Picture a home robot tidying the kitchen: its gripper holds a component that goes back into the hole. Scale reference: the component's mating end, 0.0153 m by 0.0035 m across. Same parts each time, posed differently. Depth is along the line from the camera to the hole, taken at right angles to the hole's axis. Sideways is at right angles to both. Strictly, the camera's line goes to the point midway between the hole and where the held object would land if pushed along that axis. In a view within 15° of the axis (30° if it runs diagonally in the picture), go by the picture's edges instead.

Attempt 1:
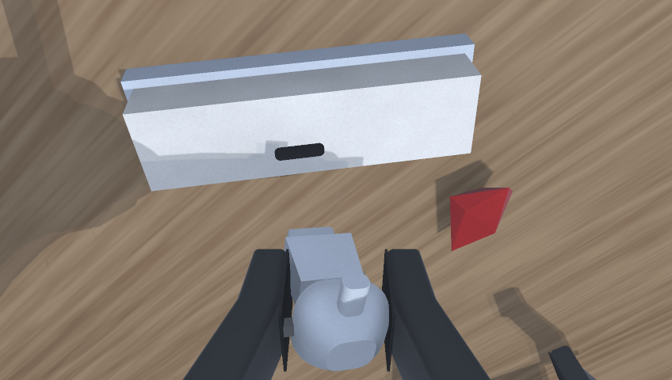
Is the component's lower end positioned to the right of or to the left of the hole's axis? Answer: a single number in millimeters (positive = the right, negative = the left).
+0.3
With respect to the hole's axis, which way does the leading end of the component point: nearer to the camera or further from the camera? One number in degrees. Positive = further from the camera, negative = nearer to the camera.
+2
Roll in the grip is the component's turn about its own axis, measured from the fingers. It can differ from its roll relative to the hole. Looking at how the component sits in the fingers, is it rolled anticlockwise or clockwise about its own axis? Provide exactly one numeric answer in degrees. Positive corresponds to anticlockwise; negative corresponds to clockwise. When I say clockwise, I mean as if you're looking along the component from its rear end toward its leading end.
-8
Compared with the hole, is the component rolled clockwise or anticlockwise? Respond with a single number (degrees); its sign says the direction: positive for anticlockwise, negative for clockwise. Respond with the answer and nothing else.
-12
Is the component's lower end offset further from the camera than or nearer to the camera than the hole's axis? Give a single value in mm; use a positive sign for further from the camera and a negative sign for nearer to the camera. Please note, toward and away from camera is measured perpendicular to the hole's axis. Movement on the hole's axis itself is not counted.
+14.1

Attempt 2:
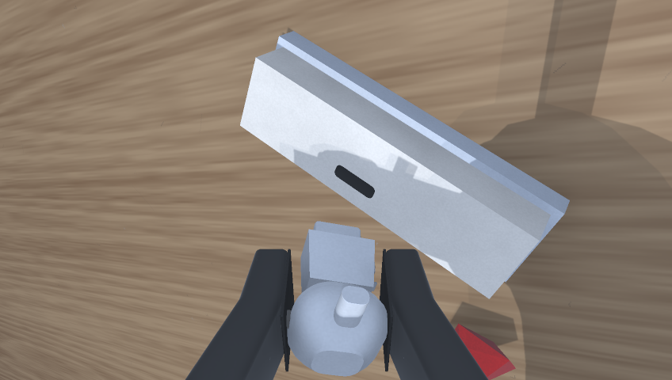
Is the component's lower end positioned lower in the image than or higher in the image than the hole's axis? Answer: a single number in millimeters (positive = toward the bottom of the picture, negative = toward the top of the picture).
+7.9
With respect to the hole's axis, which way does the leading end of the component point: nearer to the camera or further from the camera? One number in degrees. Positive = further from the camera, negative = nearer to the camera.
+12
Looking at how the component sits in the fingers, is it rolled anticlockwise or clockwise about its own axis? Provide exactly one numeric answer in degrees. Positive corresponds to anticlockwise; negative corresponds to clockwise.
-13
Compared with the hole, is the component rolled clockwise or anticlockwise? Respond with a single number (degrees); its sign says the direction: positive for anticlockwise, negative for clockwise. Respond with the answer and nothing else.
+5
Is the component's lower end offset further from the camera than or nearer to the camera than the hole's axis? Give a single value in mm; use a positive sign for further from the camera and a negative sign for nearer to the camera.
-2.8

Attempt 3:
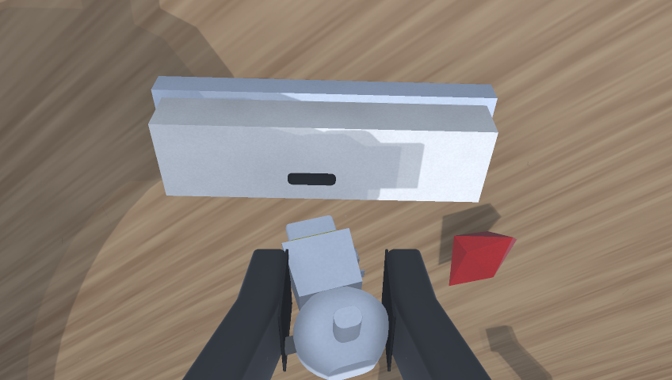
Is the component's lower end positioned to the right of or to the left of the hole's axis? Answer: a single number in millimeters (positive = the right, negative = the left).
-0.2
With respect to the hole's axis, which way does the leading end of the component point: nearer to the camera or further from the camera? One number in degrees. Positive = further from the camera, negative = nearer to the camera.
-11
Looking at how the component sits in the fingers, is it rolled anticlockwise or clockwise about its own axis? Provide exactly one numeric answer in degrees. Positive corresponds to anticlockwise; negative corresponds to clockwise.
-2
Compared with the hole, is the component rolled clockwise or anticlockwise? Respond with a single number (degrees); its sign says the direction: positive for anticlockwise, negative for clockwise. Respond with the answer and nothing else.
+2
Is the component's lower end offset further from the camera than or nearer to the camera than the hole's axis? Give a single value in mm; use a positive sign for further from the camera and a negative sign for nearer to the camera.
-2.6

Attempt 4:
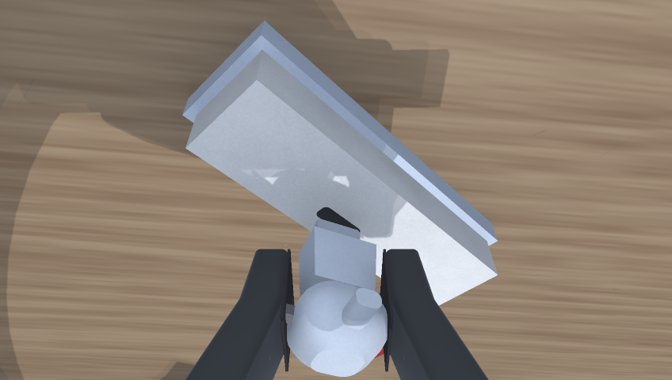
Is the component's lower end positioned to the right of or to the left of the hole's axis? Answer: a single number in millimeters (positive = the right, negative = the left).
-0.5
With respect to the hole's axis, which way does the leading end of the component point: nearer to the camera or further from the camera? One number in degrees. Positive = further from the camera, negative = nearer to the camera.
+1
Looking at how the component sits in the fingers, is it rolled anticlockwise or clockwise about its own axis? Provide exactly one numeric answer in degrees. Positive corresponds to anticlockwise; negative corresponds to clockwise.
-23
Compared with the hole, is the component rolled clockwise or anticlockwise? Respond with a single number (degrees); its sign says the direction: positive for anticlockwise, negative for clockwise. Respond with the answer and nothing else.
+23
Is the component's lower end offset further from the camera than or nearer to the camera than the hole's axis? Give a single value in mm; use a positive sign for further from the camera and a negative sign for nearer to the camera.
-0.5

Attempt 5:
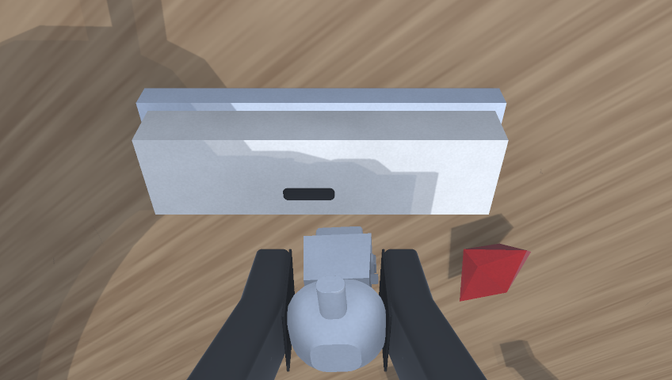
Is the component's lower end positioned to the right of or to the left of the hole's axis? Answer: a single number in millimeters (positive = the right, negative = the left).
+10.5
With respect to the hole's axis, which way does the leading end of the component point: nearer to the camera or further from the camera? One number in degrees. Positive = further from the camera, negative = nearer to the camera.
+4
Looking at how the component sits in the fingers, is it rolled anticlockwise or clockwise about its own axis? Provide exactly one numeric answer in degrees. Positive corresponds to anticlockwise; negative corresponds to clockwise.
+4
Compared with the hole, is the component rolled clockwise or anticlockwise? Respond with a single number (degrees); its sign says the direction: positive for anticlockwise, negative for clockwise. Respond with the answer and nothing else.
+5
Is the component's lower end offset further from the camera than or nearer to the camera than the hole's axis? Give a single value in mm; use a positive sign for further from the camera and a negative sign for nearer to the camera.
+6.3

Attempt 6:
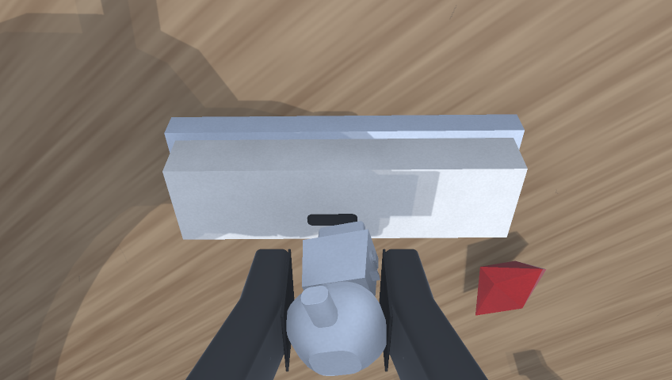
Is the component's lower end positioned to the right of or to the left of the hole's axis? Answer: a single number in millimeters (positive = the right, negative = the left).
+3.3
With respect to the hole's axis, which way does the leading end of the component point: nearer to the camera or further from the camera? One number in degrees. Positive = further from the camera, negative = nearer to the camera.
0
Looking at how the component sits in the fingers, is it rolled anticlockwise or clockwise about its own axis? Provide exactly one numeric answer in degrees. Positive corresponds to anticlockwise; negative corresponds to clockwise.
+16
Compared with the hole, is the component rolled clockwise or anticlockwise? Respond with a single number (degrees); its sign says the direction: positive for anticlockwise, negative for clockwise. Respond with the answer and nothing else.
+15
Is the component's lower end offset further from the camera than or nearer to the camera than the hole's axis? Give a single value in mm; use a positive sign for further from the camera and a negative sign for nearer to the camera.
-5.1

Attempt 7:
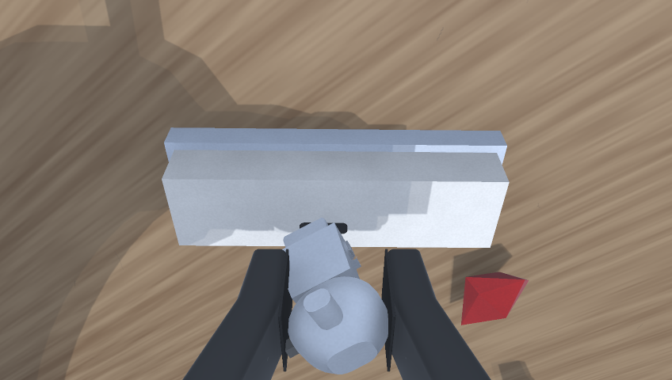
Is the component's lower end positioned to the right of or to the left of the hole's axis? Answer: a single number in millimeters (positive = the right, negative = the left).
-6.4
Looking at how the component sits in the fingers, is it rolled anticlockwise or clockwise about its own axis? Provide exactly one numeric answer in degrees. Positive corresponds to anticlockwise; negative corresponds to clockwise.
+21
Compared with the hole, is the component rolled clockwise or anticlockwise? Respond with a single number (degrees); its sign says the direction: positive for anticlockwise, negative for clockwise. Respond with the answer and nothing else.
+22
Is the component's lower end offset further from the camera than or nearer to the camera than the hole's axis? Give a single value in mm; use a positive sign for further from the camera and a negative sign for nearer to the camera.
-11.9

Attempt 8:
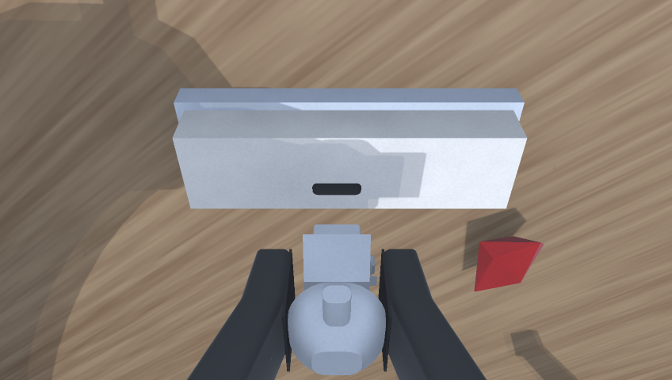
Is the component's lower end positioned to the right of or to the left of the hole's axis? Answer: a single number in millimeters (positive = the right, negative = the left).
0.0
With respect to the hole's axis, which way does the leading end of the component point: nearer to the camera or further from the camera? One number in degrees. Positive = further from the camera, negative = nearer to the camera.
0
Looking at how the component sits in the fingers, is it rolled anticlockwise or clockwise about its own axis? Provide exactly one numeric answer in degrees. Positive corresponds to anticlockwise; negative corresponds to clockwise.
0
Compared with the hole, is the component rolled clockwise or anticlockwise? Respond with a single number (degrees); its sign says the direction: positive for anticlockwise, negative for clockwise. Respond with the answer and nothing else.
0
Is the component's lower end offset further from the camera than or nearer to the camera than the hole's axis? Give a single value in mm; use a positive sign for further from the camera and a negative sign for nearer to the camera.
0.0
